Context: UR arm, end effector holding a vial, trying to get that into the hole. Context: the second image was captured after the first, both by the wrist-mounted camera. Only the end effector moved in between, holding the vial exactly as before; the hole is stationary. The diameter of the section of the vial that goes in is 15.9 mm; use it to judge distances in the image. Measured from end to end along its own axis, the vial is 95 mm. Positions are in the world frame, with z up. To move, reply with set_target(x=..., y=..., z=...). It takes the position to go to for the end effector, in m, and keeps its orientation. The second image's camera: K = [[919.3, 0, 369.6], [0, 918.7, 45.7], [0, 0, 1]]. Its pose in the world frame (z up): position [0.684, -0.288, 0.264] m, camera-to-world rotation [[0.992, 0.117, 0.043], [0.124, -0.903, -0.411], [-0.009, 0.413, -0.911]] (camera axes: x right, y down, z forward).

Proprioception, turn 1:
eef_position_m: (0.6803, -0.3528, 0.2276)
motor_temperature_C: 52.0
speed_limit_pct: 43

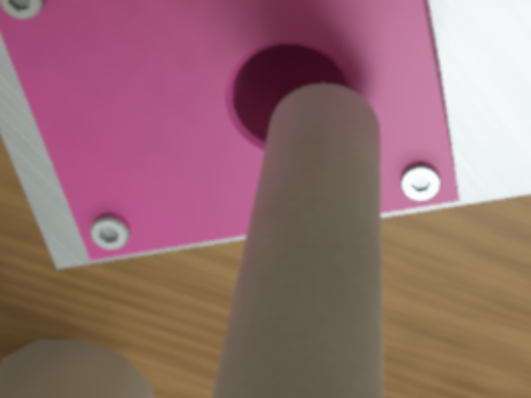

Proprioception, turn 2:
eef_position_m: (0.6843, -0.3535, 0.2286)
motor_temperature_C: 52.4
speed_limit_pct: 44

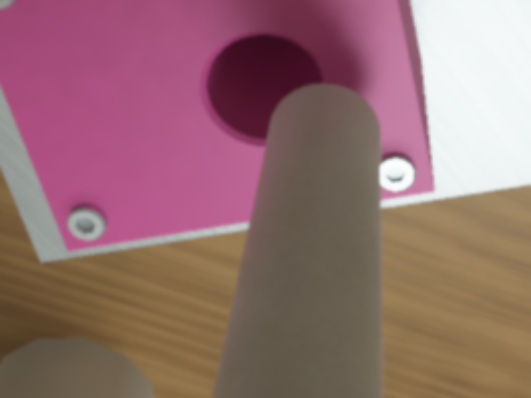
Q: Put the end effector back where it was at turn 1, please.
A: set_target(x=0.6803, y=-0.3528, z=0.2276)
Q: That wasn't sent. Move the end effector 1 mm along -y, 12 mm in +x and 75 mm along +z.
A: set_target(x=0.6963, y=-0.3545, z=0.3036)
